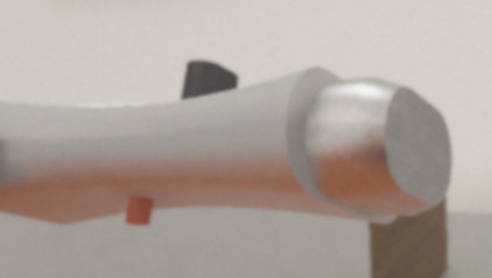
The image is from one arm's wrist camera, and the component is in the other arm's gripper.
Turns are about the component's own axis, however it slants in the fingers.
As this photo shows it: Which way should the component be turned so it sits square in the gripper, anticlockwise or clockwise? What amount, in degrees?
anticlockwise, 21.8°

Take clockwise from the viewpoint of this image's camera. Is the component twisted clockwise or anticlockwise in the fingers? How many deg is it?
clockwise, 21.8°

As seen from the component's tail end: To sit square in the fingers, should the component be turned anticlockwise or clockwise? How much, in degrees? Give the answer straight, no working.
clockwise, 21.8°
